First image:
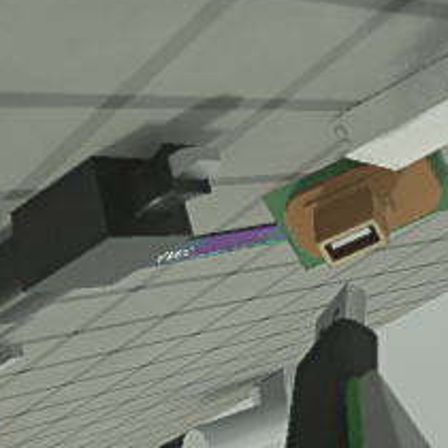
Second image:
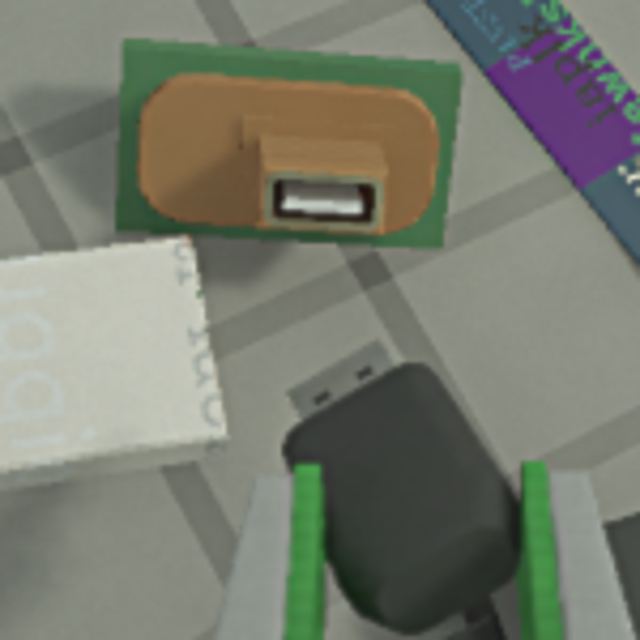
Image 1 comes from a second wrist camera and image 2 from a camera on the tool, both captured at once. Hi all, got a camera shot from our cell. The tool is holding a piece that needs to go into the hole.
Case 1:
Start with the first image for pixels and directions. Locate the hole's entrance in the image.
x=352, y=243
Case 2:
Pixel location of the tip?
x=341, y=305
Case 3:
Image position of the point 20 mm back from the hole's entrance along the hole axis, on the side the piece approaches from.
x=359, y=301
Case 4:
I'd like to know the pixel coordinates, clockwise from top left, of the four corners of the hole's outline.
x=323, y=245, x=372, y=223, x=381, y=240, x=333, y=262
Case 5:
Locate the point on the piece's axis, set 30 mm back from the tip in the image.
x=329, y=441
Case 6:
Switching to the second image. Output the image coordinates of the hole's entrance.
x=324, y=201
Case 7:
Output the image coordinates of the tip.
x=340, y=379
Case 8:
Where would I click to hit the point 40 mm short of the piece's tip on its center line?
x=439, y=563
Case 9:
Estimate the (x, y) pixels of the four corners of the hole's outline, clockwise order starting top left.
x=274, y=178, x=376, y=184, x=372, y=224, x=271, y=218
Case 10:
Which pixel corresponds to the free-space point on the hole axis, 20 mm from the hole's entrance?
x=337, y=259
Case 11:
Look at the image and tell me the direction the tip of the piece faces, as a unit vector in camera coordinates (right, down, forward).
[-0.27, -0.42, 0.87]
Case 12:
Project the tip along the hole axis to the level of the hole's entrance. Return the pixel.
x=319, y=273
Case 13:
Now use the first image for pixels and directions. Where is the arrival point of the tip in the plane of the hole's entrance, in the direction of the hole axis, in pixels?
x=333, y=211
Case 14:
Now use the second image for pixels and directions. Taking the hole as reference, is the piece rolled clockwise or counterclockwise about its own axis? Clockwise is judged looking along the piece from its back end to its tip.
counterclockwise
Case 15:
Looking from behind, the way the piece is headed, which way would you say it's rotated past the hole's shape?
Counterclockwise.
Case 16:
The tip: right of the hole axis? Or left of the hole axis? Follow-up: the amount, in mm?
left, 2.5 mm
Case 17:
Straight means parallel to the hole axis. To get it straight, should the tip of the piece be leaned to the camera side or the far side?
Lean it 1.8° to the far side.
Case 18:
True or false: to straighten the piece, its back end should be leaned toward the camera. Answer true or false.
true
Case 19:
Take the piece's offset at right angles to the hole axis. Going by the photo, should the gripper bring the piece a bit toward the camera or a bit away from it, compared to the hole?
A bit toward the camera, 9.3 mm.
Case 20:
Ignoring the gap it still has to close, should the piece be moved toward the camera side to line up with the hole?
Yes
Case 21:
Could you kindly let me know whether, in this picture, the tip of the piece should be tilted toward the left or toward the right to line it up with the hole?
The tip should be tilted toward the right.
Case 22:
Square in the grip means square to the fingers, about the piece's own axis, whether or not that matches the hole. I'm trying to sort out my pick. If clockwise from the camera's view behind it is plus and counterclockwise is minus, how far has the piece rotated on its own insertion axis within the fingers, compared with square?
-25.7°
